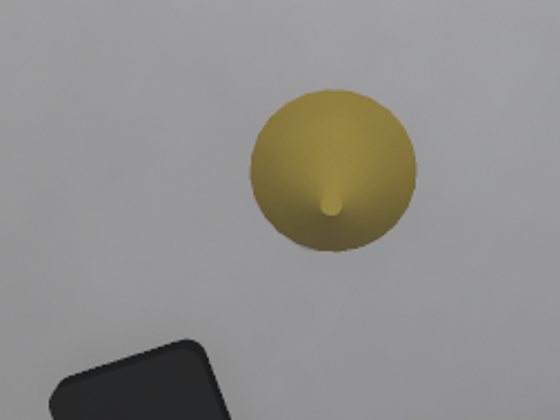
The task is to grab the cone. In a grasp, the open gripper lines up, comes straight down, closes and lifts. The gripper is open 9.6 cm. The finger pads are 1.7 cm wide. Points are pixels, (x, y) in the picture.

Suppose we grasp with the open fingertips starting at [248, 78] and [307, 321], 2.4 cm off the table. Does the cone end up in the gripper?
No
